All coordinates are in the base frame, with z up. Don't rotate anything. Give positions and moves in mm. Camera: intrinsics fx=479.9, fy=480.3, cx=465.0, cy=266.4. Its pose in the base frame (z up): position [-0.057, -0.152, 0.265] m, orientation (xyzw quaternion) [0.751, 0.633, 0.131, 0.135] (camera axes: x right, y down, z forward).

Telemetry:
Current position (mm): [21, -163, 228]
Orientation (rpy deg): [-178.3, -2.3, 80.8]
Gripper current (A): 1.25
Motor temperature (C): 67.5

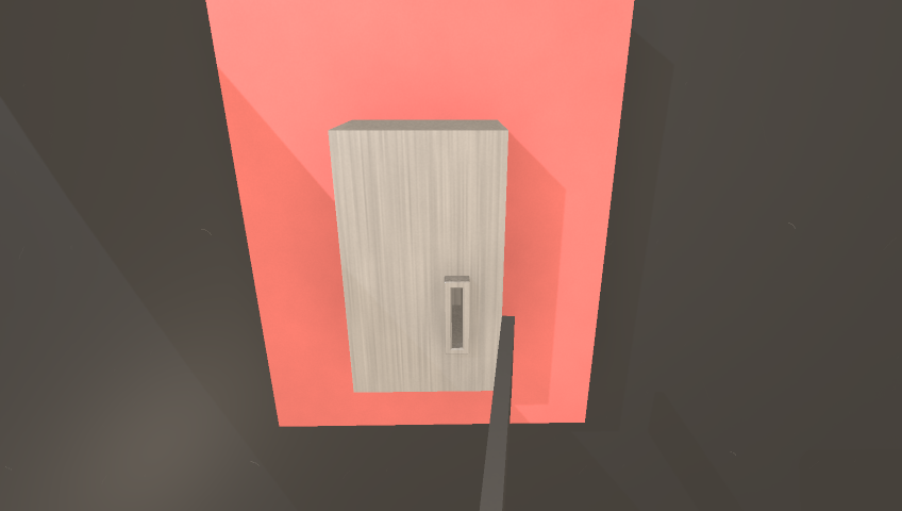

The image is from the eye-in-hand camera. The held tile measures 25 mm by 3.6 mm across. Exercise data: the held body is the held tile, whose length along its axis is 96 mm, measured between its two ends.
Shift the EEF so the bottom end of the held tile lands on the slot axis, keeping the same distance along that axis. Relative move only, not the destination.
[9, -16, 0]
